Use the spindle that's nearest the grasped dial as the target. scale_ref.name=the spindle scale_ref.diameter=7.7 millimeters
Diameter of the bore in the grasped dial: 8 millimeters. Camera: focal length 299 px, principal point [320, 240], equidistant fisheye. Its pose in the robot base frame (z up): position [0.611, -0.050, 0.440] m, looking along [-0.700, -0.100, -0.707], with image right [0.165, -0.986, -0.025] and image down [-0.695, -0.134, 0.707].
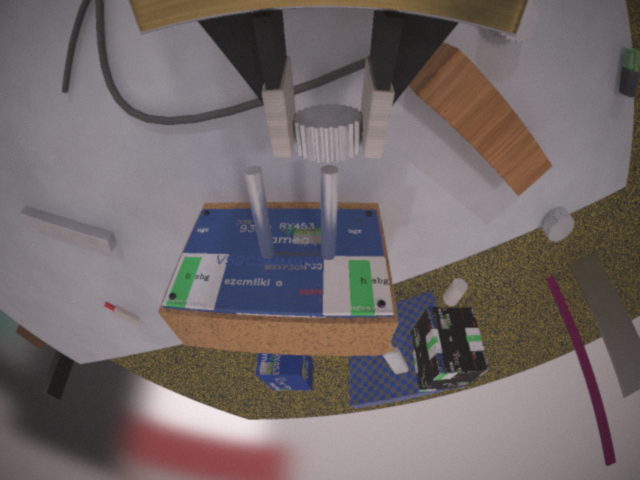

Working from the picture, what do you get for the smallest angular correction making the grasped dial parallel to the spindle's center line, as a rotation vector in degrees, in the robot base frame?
[0, 0, -3]
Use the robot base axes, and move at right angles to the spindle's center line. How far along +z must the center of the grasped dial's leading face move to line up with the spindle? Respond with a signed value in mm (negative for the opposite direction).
4.3
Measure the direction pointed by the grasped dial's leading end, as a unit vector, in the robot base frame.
[-0.97, -0.23, 0.01]
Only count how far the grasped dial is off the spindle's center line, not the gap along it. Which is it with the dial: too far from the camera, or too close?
Too far from the camera, 4.3 mm.
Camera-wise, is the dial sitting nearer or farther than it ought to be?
farther
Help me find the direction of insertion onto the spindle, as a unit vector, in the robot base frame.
[-0.98, -0.17, 0.00]
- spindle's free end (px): [329, 169]
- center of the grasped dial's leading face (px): [329, 146]
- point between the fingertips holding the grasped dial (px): [327, 135]
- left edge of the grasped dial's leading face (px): [298, 147]
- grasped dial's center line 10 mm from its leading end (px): [327, 124]
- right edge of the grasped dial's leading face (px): [360, 145]
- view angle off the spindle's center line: 59°
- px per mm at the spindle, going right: 2.4
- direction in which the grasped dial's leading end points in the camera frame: [0.06, 0.71, 0.70]
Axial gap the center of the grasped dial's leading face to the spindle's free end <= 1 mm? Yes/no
no
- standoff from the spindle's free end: 8.8 mm
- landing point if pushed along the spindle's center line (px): [328, 164]
